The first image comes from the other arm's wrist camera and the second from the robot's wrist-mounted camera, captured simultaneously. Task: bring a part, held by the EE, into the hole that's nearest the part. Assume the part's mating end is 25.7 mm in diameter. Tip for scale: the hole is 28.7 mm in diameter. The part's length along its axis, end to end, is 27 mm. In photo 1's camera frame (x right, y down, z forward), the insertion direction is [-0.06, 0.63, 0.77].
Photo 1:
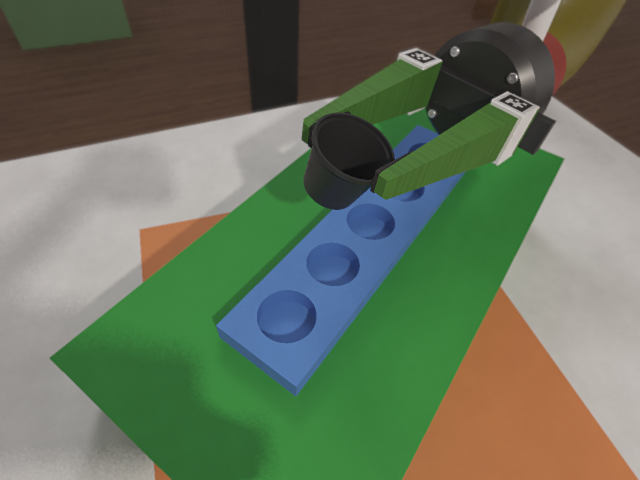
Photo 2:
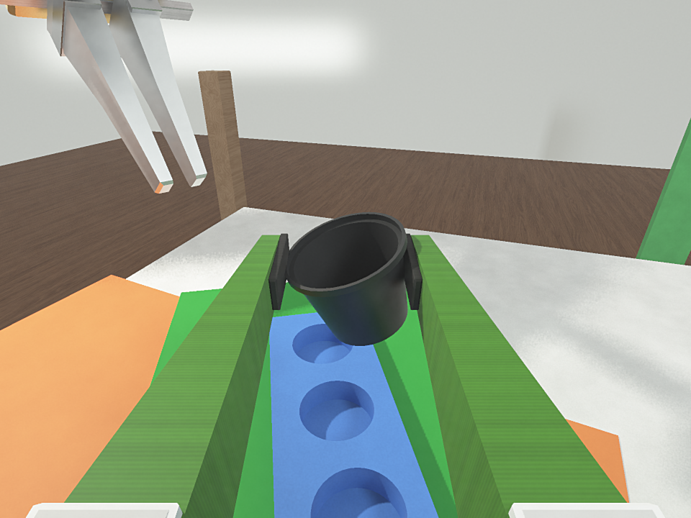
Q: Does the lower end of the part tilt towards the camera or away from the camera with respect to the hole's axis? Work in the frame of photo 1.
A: away

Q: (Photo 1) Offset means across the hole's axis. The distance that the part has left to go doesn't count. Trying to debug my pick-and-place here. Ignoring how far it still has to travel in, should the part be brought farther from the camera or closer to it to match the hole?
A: Closer

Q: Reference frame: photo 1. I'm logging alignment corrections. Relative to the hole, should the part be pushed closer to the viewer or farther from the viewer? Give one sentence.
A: It should be pushed closer to the viewer.

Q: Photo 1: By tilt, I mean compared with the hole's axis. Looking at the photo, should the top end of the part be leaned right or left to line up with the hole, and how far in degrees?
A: Left, 18°
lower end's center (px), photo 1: x=329, y=186
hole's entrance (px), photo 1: x=333, y=263
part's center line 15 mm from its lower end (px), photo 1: x=342, y=165
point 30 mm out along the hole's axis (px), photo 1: x=338, y=226
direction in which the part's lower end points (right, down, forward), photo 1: [-0.36, 0.48, 0.80]
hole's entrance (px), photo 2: x=336, y=408
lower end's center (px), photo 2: x=368, y=314
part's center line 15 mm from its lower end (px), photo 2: x=355, y=280
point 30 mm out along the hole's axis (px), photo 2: x=336, y=347
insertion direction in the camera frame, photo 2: [0.00, 0.88, 0.47]
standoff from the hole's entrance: 46.2 mm
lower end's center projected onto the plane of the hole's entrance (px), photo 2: x=365, y=414
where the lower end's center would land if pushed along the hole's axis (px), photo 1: x=323, y=248

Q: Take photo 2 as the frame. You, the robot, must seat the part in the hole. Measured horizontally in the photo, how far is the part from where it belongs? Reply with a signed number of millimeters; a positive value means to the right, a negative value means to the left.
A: +10.8 mm

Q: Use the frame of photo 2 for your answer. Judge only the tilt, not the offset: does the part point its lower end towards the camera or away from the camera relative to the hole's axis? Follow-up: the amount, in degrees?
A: 8 degrees away

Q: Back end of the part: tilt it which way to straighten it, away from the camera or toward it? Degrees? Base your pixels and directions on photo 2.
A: Away from the camera, 8°

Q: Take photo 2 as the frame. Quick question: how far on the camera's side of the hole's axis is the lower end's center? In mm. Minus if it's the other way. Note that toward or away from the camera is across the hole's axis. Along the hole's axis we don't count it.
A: 2.7
